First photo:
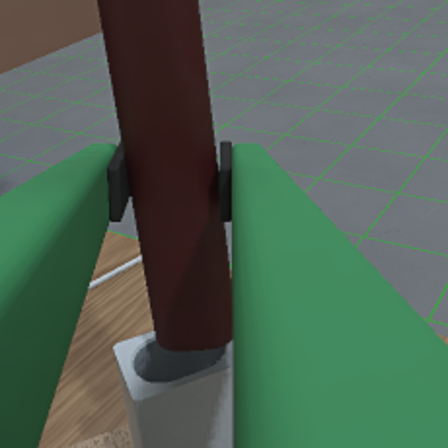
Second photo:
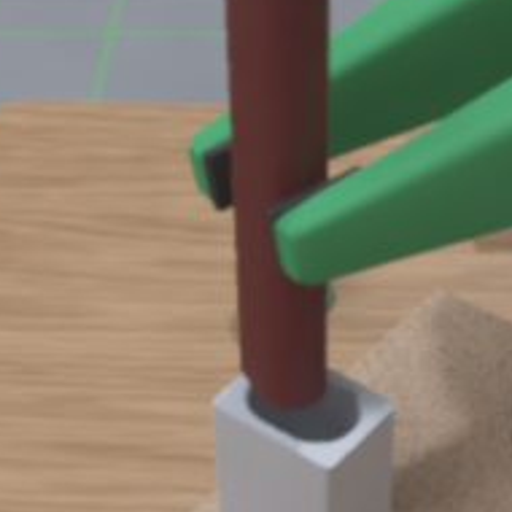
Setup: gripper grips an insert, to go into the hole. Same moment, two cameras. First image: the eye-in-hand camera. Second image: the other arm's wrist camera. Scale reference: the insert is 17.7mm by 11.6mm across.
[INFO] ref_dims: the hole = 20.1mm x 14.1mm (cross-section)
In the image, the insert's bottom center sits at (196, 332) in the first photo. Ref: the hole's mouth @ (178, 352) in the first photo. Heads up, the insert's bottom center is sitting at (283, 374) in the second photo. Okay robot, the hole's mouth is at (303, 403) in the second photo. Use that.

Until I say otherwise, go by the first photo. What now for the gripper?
Turn the insert 23° counterclockwise, as seen from its tail end. Move the insert 0.43 cm left. Then slide it straight in.
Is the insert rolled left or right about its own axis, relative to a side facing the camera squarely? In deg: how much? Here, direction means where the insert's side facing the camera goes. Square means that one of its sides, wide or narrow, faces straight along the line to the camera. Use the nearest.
Left, 9°
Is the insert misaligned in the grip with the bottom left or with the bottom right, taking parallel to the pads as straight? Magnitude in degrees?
Right, 6°
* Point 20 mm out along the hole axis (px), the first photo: (166, 274)
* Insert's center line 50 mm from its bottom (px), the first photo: (165, 118)
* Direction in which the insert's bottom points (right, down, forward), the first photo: [0.10, 0.92, 0.38]
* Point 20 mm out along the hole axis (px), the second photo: (302, 312)
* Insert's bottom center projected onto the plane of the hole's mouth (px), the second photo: (283, 391)
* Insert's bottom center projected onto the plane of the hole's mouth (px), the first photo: (198, 346)
